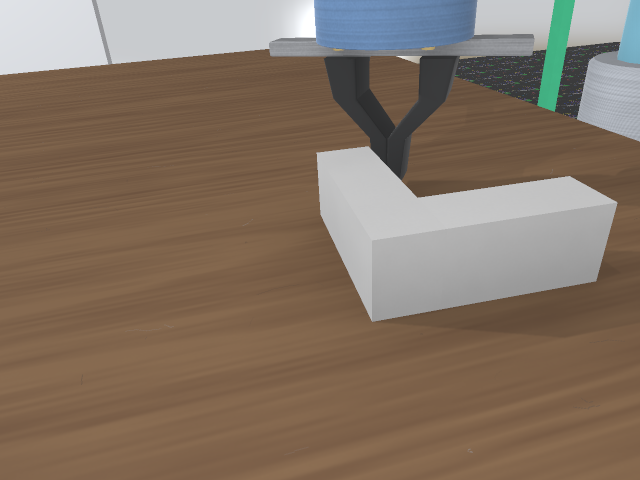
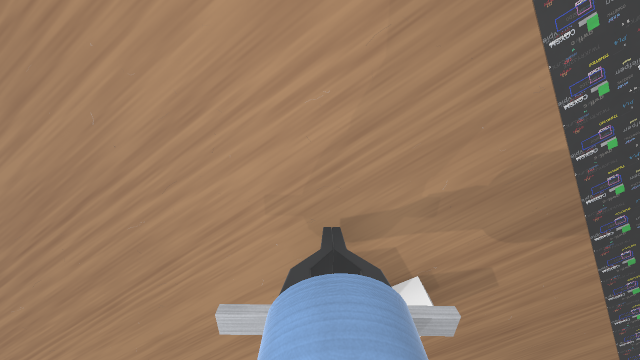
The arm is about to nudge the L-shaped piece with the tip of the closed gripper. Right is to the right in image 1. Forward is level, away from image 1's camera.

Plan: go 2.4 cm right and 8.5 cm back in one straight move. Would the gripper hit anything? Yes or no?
Yes
